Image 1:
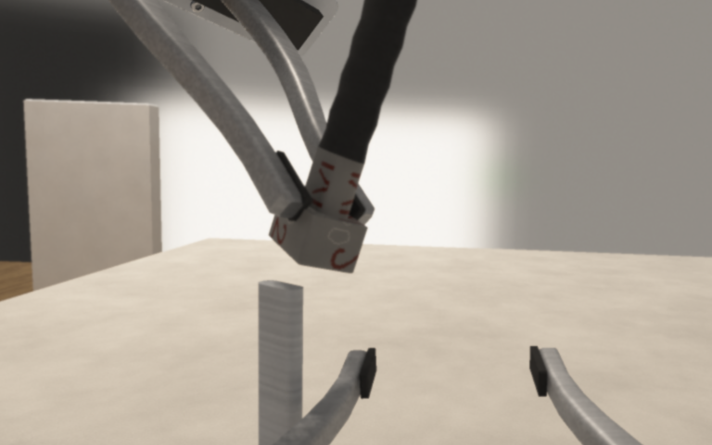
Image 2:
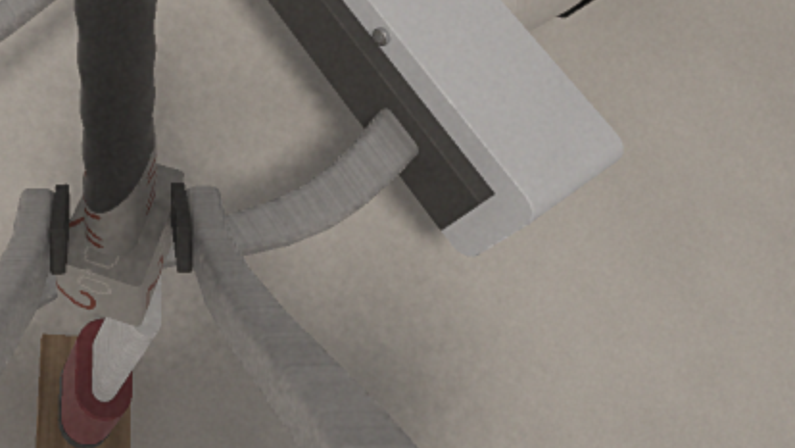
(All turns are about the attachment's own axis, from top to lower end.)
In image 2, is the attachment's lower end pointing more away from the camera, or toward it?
Away
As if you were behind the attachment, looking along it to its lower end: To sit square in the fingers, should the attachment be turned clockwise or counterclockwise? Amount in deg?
21 deg counterclockwise
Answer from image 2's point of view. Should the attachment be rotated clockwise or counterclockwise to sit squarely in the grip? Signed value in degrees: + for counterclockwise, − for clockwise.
21
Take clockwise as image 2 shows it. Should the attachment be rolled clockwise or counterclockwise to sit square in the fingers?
Counterclockwise
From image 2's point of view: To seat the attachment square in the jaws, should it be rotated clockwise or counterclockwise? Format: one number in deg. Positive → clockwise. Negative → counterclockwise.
-21
